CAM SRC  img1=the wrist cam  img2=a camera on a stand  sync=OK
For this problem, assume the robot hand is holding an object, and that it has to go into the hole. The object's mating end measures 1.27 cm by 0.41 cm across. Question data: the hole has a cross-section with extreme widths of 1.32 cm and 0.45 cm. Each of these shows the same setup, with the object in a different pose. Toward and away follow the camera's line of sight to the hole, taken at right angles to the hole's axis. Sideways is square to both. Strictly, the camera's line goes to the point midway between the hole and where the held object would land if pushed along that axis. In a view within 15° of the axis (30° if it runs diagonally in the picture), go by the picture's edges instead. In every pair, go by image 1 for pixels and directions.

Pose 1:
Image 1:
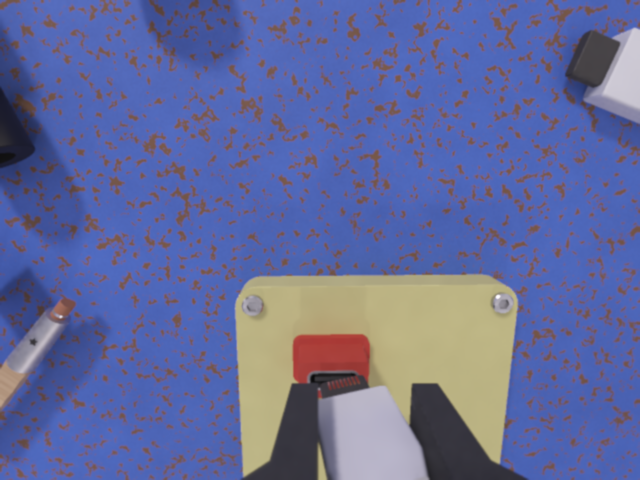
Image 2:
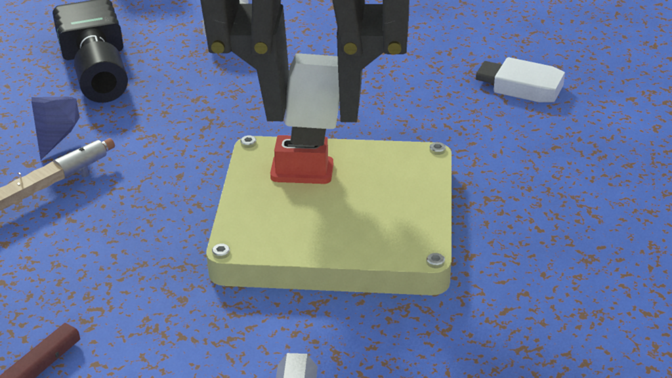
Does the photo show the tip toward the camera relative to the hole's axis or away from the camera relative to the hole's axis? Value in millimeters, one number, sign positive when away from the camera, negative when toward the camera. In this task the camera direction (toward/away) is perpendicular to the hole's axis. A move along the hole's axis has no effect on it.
+0.9
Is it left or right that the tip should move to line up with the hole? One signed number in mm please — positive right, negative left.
-2.3
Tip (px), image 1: (342, 384)
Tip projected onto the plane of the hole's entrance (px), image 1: (342, 382)

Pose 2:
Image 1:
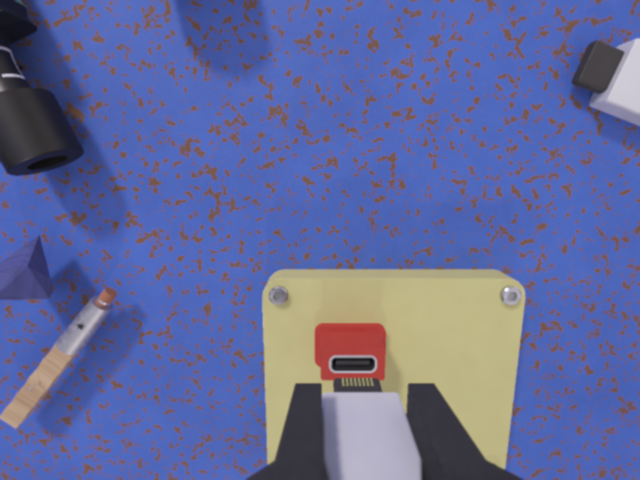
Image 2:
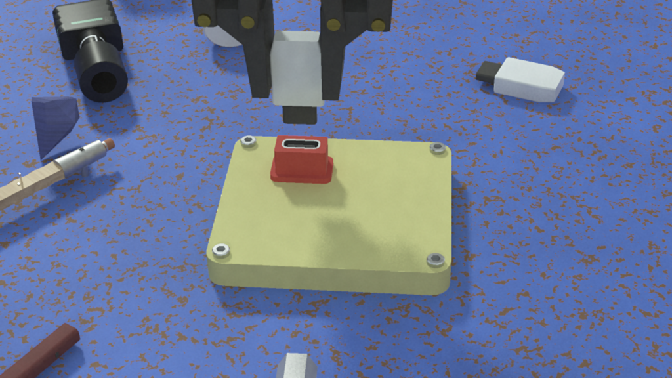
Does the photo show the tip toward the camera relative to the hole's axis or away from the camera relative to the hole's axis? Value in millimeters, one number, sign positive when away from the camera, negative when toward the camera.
0.0
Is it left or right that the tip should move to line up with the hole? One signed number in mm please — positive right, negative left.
0.0
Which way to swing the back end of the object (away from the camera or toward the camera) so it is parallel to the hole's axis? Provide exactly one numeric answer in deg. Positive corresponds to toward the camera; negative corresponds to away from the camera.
0
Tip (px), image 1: (356, 384)
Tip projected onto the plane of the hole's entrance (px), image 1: (353, 364)

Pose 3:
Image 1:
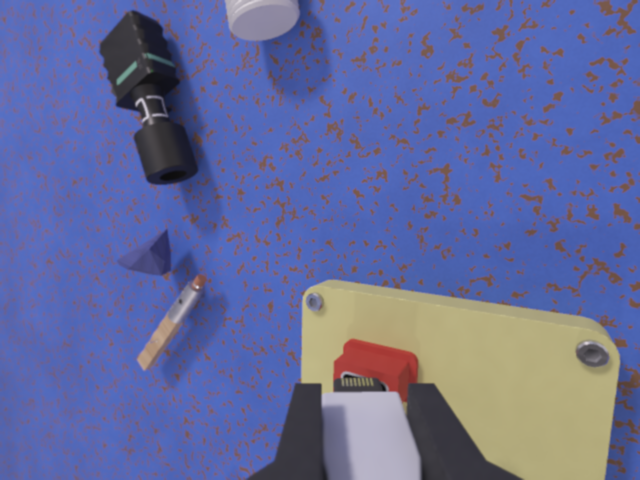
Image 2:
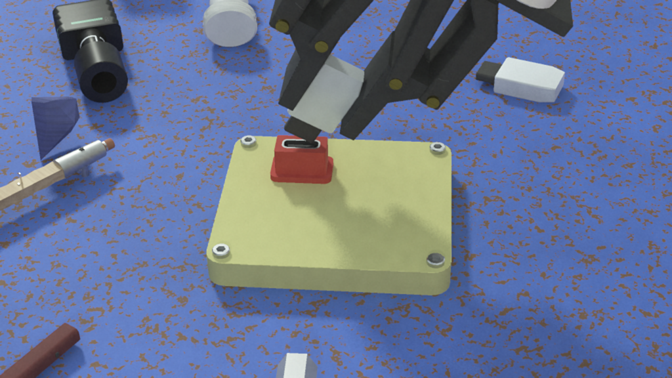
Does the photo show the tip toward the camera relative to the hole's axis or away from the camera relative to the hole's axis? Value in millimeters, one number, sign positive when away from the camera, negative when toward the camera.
-1.0
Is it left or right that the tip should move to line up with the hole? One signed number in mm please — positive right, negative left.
+1.9
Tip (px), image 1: (356, 384)
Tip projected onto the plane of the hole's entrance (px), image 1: (360, 379)
